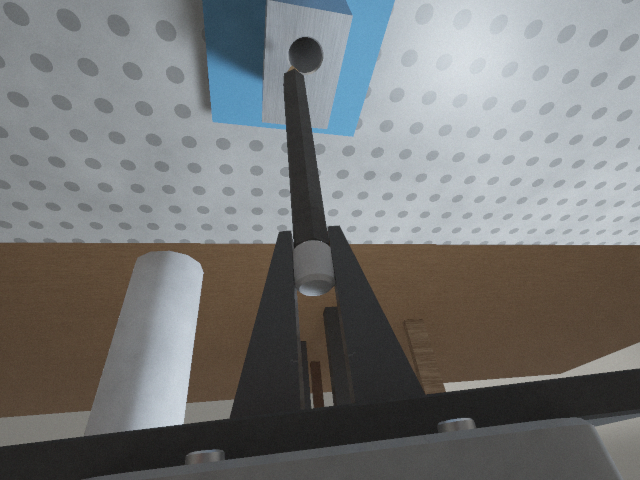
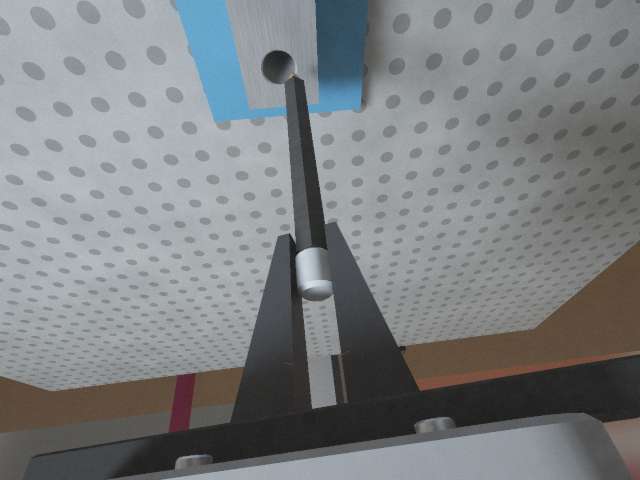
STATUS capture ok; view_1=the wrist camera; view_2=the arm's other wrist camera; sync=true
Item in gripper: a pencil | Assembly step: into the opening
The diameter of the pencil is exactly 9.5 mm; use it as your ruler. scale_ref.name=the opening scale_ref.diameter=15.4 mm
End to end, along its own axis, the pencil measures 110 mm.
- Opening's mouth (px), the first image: (305, 56)
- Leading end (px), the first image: (291, 66)
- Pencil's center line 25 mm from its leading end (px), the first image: (295, 96)
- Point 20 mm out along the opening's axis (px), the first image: (308, 77)
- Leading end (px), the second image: (293, 73)
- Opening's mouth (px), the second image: (279, 68)
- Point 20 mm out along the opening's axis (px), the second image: (280, 90)
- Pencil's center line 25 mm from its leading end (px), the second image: (296, 102)
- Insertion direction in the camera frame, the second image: [-0.10, -0.79, 0.61]
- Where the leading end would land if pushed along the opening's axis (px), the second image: (292, 64)
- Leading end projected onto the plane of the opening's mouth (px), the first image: (291, 57)
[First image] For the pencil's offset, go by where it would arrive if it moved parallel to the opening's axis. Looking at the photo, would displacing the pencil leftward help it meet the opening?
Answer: No
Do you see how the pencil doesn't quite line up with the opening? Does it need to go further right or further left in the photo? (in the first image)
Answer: It needs to go further right.
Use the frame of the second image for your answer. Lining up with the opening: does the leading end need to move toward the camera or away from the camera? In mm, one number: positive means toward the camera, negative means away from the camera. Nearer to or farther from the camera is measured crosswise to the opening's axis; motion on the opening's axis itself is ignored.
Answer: -1.7
